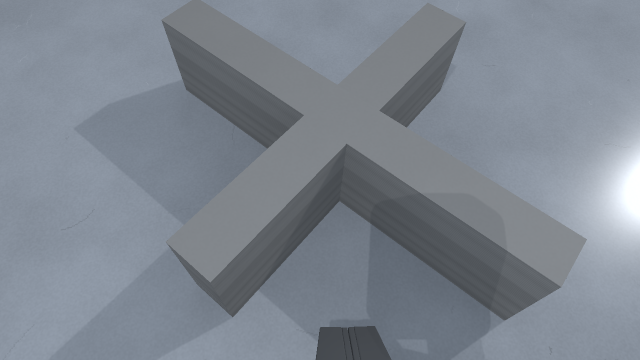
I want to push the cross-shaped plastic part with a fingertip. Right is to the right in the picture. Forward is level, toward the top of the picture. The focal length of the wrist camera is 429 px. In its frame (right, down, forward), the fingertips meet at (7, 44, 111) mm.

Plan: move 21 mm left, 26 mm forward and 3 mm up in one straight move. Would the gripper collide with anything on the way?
Yes.

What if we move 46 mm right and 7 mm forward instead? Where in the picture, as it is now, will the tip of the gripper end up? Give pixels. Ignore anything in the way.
(517, 323)
